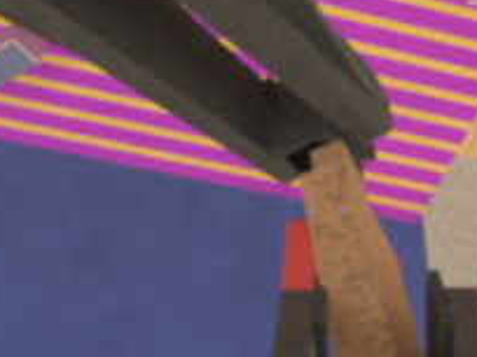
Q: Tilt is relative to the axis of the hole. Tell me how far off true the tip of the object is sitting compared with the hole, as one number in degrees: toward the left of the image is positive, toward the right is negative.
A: 7.5°

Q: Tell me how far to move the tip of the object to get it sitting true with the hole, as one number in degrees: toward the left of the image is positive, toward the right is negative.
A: -7.5°

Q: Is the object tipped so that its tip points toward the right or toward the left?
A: Its tip points toward the left.

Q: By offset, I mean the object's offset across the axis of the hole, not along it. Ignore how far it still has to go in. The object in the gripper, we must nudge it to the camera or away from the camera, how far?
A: Away from the camera, 1 mm.

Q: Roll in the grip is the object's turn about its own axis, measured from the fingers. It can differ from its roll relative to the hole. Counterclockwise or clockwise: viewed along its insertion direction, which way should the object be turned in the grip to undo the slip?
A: It should be turned clockwise in the grip.

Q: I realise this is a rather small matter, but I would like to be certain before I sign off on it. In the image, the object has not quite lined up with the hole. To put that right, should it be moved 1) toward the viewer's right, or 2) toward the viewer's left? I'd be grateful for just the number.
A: 2

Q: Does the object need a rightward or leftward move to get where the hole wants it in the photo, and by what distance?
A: Leftward, 3 mm

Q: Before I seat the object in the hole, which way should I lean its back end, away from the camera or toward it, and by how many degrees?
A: Away from the camera, by 5.9 degrees.

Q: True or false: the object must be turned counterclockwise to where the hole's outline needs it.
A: True
